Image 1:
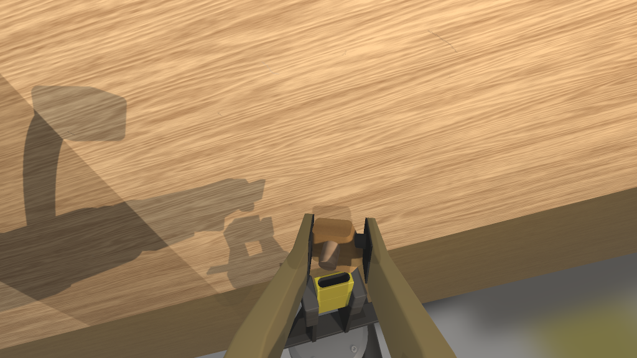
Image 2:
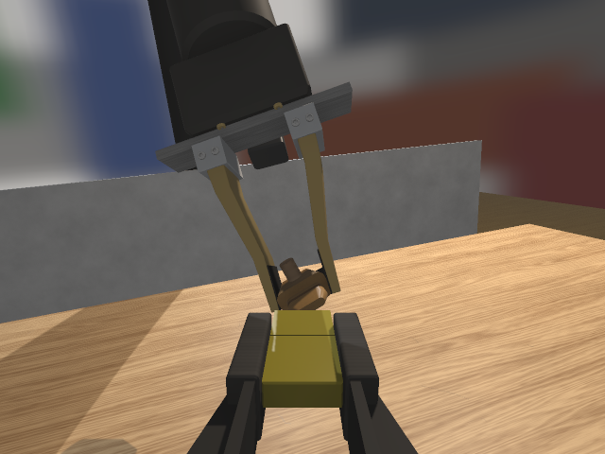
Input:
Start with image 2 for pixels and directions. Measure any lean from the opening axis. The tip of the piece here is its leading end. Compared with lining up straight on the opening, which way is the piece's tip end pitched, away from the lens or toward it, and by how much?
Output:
Toward the lens, 6°

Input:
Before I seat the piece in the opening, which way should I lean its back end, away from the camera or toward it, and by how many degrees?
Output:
Toward the camera, by 6 degrees.

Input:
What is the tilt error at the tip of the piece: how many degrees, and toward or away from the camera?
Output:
6° toward the camera

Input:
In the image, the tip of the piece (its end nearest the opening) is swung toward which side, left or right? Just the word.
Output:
right

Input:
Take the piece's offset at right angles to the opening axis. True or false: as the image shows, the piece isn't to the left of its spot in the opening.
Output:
True

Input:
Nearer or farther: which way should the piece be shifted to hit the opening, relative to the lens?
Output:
Nearer
